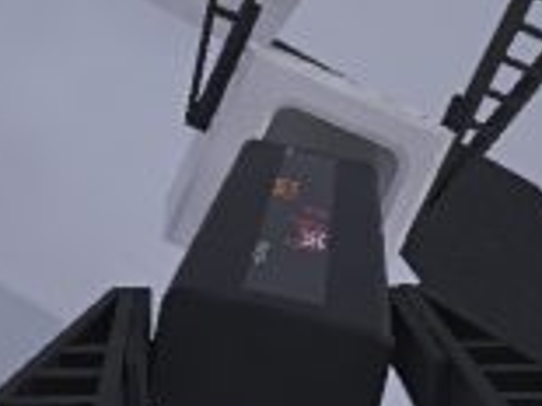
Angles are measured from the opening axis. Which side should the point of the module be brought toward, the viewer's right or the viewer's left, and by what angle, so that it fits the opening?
The viewer's left, 8°
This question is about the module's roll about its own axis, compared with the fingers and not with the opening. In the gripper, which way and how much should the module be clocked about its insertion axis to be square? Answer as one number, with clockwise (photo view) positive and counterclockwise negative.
-11°
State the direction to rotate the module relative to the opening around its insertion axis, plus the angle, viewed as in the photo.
clockwise, 13°
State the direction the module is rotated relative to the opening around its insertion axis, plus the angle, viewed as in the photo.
counterclockwise, 13°
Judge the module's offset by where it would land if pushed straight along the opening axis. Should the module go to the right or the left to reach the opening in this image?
The right
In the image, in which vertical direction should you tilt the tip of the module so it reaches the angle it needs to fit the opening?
Down
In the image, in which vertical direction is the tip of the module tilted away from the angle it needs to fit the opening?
Up
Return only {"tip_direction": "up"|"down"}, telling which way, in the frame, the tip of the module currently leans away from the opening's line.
{"tip_direction": "up"}
